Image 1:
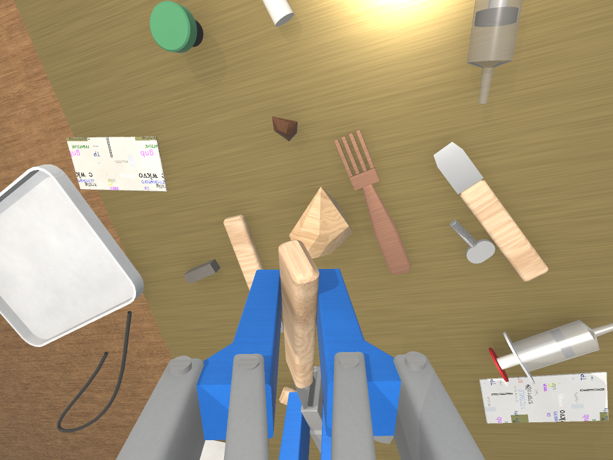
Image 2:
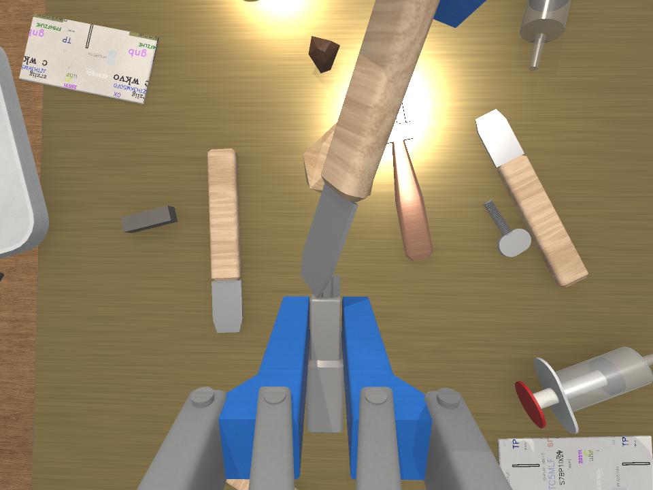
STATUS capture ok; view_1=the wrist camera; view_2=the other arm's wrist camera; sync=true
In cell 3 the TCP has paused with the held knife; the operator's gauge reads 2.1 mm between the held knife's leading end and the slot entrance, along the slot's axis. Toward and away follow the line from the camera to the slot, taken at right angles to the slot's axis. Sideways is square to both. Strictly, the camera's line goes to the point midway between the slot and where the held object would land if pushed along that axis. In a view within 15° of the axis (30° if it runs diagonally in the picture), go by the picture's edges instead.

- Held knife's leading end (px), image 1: (299, 396)
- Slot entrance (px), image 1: (311, 387)
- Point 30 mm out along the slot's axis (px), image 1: (295, 353)
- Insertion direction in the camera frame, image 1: [0.27, 0.80, 0.54]
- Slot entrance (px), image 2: (326, 285)
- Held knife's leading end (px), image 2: (308, 285)
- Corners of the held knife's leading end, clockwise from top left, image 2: (300, 274), (302, 274), (318, 298), (316, 298)
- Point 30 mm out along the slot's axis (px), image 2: (327, 194)
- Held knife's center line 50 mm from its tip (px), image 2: (362, 127)
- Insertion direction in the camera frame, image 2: [-0.01, 0.97, 0.23]
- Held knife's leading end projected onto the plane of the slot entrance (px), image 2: (308, 291)
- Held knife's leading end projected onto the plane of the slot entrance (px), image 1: (300, 398)
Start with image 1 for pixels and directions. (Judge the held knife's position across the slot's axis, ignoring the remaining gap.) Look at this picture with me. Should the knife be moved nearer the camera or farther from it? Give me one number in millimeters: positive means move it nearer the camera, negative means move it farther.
-2.3 mm
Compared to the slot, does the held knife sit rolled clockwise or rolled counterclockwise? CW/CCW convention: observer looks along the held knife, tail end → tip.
Counterclockwise
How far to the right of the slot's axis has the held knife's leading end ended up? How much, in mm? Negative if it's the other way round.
-7.9
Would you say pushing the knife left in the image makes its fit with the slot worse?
Yes
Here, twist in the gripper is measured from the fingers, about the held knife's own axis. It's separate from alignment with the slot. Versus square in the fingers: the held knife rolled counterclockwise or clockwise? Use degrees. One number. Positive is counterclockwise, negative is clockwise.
21
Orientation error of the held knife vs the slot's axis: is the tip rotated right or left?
Left
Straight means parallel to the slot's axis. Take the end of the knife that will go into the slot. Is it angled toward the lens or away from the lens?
Away from the lens
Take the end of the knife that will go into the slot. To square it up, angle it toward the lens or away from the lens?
Toward the lens
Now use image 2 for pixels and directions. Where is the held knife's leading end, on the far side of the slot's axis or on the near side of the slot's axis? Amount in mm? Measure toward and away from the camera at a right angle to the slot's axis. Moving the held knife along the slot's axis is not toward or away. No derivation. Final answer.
Near side, 5.9 mm
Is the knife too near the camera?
Yes
